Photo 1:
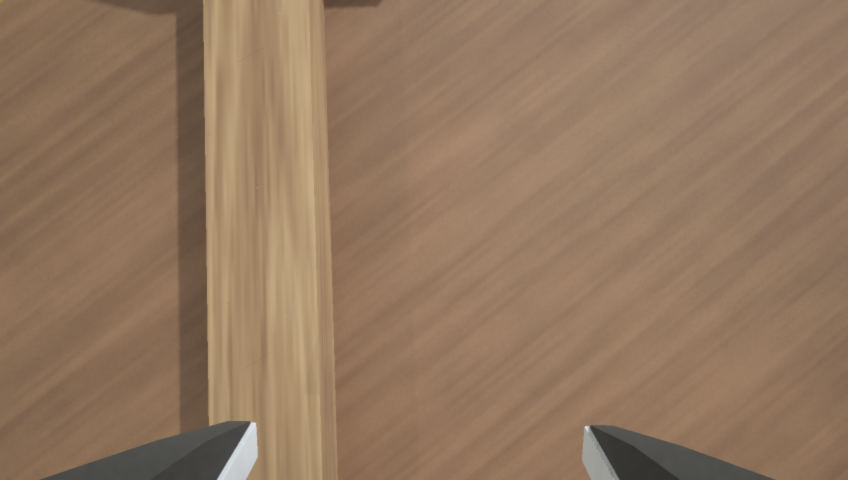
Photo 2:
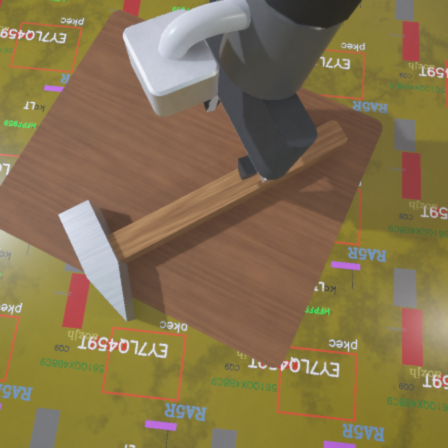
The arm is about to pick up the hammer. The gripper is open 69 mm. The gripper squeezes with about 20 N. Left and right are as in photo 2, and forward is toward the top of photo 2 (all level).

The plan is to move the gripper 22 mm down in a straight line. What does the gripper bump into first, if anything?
The hammer
